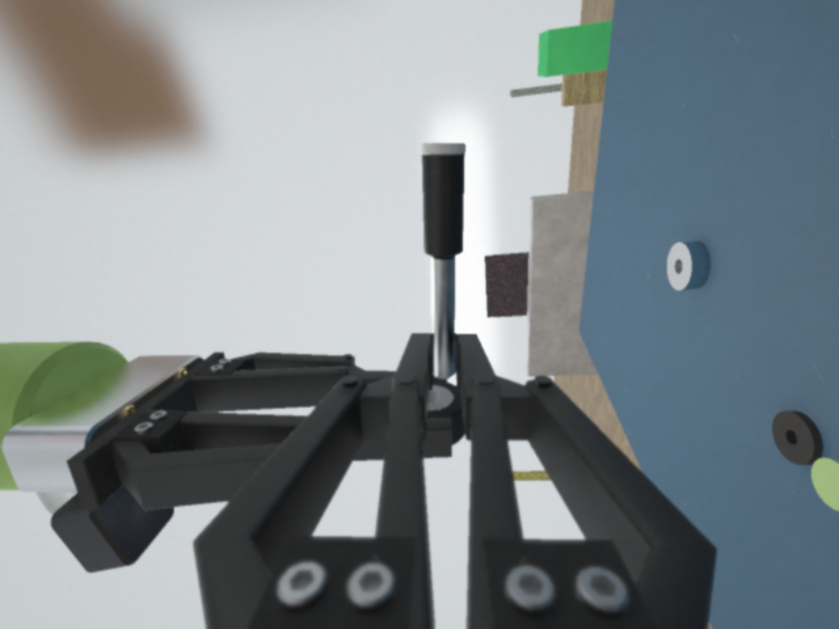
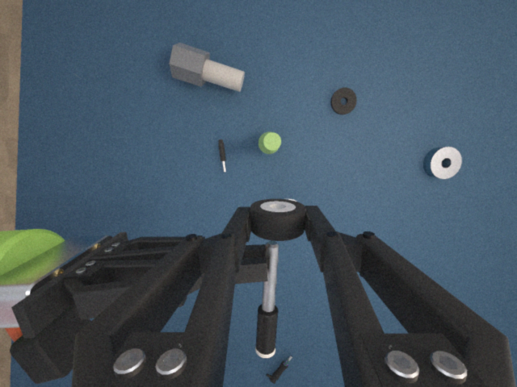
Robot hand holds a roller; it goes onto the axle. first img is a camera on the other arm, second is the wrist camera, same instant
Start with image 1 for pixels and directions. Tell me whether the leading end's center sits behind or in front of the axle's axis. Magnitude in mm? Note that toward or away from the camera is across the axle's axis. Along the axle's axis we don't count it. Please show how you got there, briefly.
Image 1: leading end at [429, 397], axle at [444, 375]
Image 2: leading end at [277, 229], axle at [272, 242]
Let g be the gap along the axis, d the offset away from image 1's camera, and s the offset to the right in image 1
s ≈ -6.2 mm
In image 1 it looks 9.1 mm out along the axis: 0.86 g - 0.51 d - 0.01 s = 9.1
In image 2 it looks 2.3 mm across the axis (right is positive): 1.0 d - 0.03 s = 2.3
Solving: g = 11.8 mm, d = 2.1 mm
So: behind, 2.1 mm
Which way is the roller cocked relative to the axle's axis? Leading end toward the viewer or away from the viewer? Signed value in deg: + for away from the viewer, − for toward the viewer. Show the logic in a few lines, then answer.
Leading end at [429, 397]
10 mm back along its center line: [429, 416]
If it were straight, that would be at [429, 416]
The difference has a component of 0.6 px toward the viewer
At about 1.41 px/mm, that's 0.6 / 1.41 = 0.4 mm
Its back end leans asin(0.4 / 10) = 2° that way, so its leading end points away from the viewer
So: 2
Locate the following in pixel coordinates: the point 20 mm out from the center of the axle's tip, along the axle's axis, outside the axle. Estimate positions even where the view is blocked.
[444, 415]
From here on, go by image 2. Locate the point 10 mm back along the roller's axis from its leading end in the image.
[277, 214]
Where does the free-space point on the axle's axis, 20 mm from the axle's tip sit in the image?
[274, 213]
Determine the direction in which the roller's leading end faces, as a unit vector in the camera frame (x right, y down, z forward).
[-0.01, 0.96, 0.27]
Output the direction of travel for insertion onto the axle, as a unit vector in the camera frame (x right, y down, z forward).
[-0.05, 0.96, 0.27]
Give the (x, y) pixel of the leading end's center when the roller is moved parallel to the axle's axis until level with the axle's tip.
[276, 247]
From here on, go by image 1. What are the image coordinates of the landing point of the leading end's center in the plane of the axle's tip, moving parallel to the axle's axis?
[429, 373]
